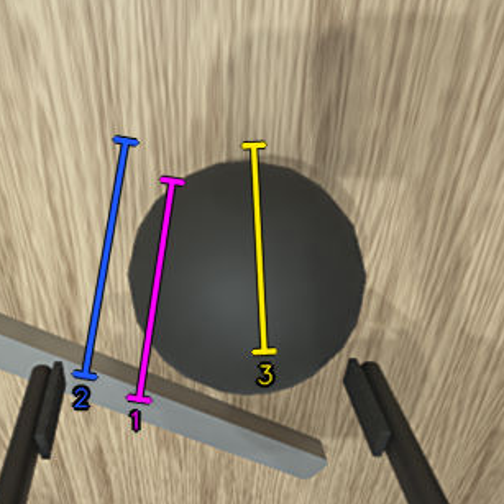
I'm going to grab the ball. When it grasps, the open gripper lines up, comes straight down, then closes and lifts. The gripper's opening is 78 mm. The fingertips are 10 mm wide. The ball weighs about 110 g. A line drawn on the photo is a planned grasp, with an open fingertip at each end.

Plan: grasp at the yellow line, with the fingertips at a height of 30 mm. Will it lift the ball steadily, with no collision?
Yes.
